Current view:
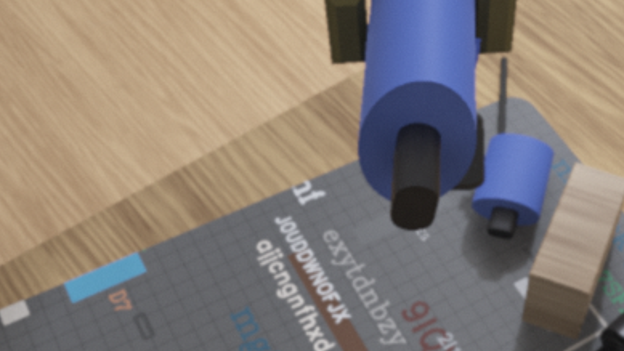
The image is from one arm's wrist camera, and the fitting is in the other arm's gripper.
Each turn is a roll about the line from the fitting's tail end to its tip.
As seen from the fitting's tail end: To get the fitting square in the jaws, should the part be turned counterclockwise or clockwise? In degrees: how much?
clockwise, 8°

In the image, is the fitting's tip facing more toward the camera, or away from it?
toward
